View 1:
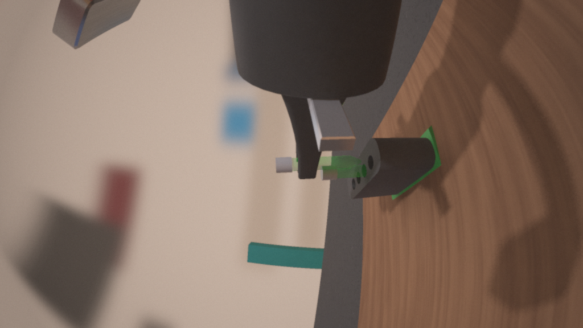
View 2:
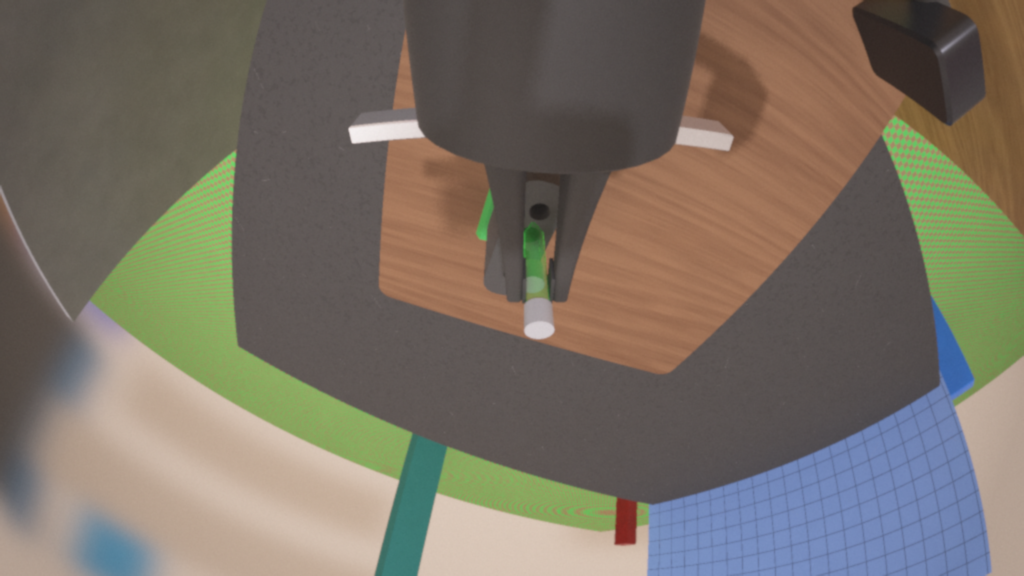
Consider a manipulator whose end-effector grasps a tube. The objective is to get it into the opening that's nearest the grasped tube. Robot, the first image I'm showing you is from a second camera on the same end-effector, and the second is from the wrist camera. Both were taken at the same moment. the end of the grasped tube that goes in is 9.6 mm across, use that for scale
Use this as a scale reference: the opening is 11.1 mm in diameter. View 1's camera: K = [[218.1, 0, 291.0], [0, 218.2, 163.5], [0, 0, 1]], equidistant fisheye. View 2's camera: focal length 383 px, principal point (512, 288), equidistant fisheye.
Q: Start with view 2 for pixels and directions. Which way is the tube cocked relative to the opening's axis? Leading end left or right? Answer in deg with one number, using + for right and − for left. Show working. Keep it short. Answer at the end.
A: Leading end at (533, 223)
50 mm back along its center line: (537, 300)
If it were straight, that would be at (537, 300)
The difference has a component of 0.0 px left
At about 2.45 px/mm, that's 0.0 / 2.45 = 0.0 mm
Its rear end leans asin(0.0 / 50) = 0° that way
Final answer: 0
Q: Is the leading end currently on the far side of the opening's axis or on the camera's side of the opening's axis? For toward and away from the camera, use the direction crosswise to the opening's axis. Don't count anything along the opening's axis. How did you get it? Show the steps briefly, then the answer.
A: View 2: leading end at (533, 223), opening at (539, 212)
View 1: leading end at (360, 161), opening at (370, 162)
Let g be the gap along the axis, d the offset away from view 2's camera, and s the offset to the right in view 2
s ≈ -3.8 mm
In view 2 it looks 5.5 mm out along the axis: 0.6 g + 0.8 d + 0.01 s = 5.5
In view 1 it looks 7.7 mm out along the axis: 0.92 g + 0.27 d - 0.29 s = 7.7
Solving: g = 6.6 mm, d = 2.0 mm
Final answer: far side
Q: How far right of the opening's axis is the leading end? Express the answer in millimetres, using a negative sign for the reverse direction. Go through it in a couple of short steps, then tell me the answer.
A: Leading end at (533, 223), opening at (539, 212)
Gap along the axis ≈ 6.6 mm
Pushed straight in, it lands at (532, 215)
Its miss has a component of 7.5 px left
Scale that way ≈ 1.96 px/mm
Offset = 7.5 / 1.96 = 3.8 mm
Final answer: -3.8
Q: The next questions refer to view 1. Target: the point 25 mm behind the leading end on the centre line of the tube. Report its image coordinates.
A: (329, 162)
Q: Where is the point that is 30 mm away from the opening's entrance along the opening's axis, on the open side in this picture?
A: (332, 164)
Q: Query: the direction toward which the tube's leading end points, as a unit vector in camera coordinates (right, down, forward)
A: [1.00, -0.05, 0.04]
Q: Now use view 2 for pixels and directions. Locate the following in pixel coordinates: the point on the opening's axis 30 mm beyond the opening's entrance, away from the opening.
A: (543, 252)
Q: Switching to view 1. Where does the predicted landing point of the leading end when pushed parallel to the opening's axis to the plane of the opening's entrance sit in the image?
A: (368, 160)
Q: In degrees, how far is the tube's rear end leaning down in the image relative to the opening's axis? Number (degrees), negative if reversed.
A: 0
